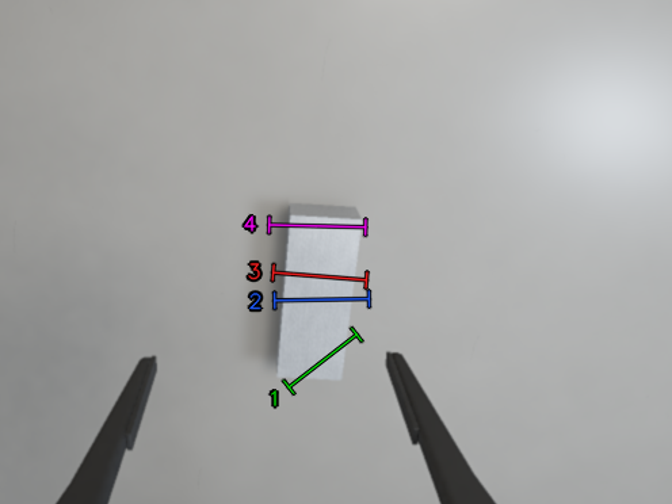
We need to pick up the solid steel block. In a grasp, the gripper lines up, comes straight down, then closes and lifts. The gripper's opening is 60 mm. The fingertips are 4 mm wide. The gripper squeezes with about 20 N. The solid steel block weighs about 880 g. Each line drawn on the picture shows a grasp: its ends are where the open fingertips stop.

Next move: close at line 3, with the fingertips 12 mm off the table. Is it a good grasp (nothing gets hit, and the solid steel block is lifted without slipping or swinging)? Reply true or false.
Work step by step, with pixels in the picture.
Open fingertips: [273, 272] and [366, 280]
Way in: clear.
The fingers overlap it by 11 mm from their tips.
Width at the pads: 42 mm
Once gripped, the pads press on it head-on.
Weight: about 880 g
Center of mass: [315, 293], 13 mm horizontally from the middle of where it's gripped
The pads can hold that.
Answer: true
